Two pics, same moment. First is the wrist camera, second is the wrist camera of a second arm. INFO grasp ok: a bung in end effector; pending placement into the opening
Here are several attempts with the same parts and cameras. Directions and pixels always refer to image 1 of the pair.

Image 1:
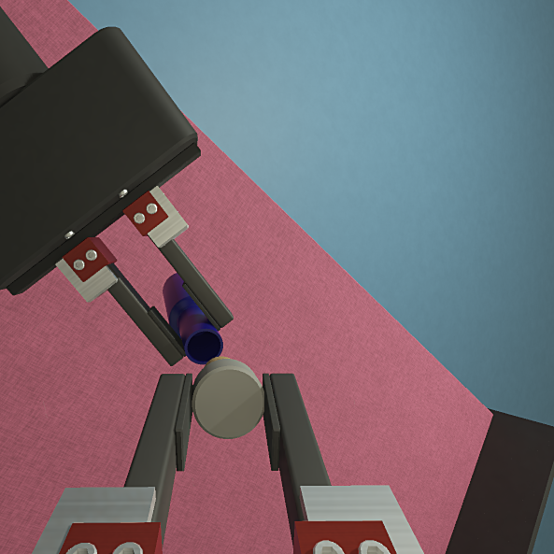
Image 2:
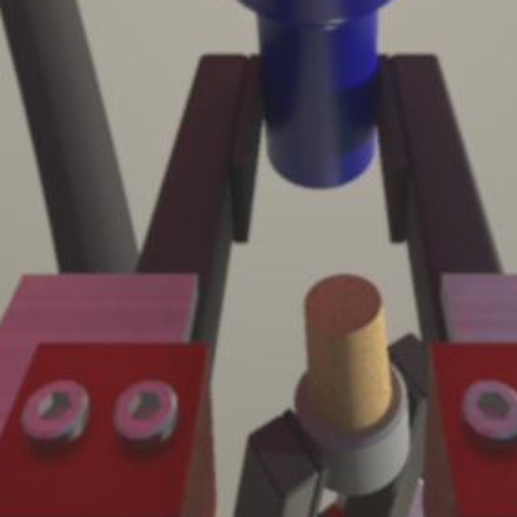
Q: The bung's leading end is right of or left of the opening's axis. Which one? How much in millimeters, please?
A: 2 mm right

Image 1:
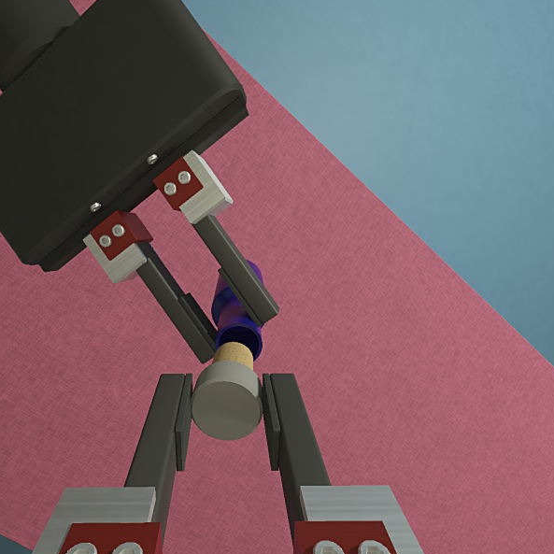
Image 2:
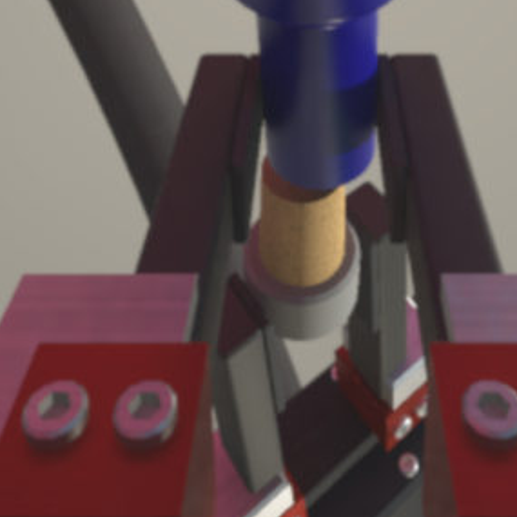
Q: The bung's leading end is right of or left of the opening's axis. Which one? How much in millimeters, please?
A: 2 mm left

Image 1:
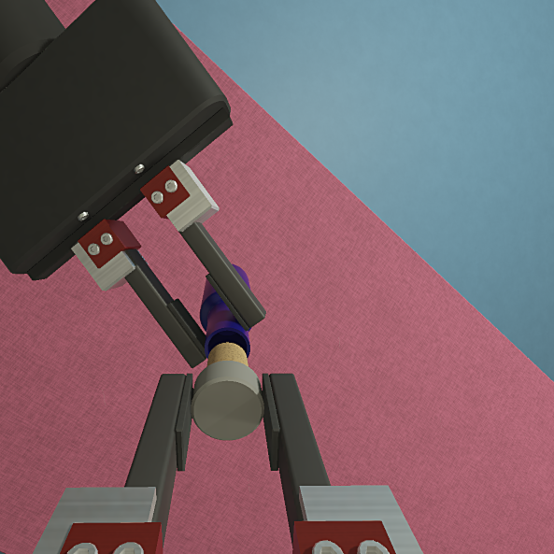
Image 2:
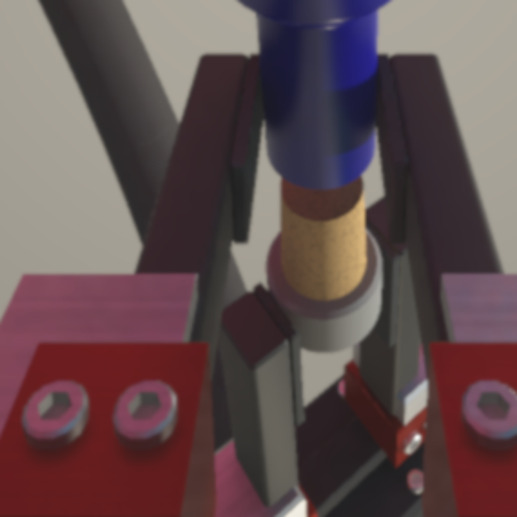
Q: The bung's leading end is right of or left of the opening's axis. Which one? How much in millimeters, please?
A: 0 mm

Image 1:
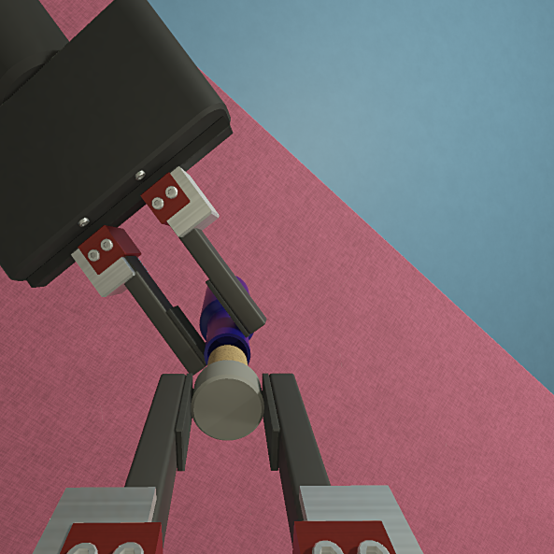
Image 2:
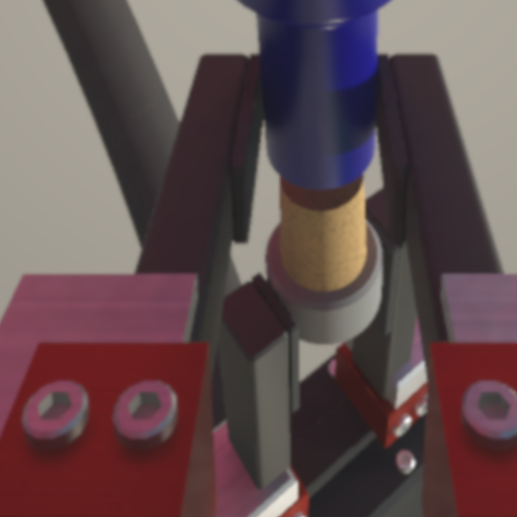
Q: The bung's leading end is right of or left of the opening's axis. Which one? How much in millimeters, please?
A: 0 mm

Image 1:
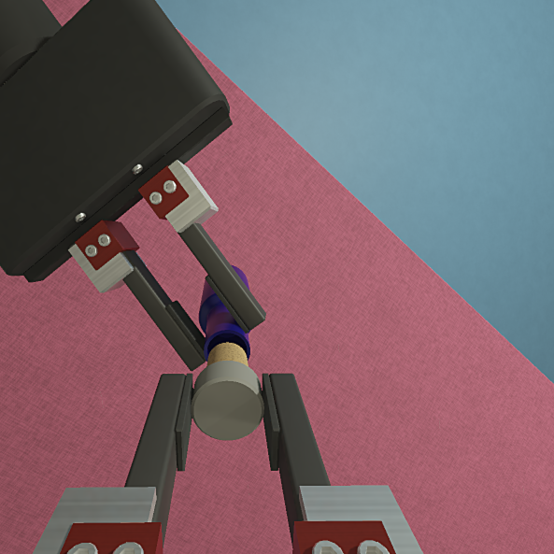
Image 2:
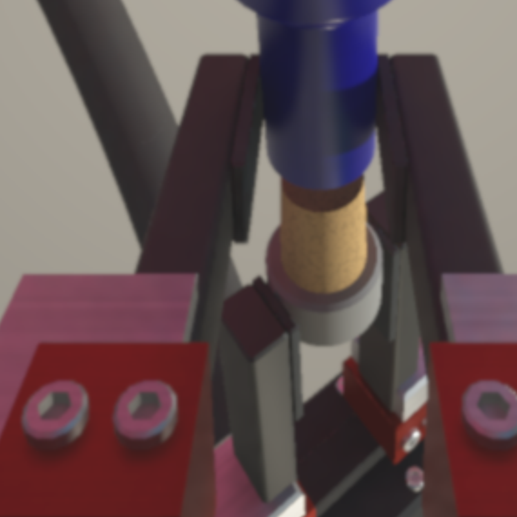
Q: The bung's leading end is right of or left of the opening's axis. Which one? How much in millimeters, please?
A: 0 mm
